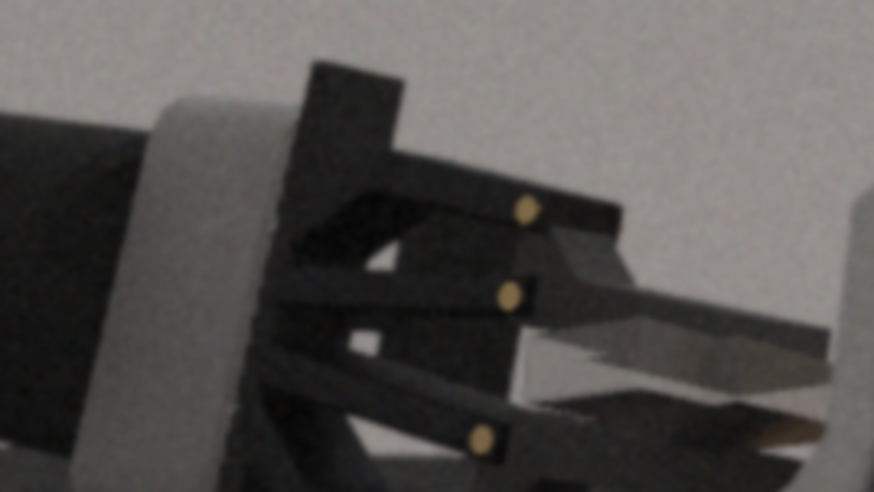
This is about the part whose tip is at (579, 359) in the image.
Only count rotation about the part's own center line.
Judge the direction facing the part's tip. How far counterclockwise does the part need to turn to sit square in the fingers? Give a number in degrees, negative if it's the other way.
-15
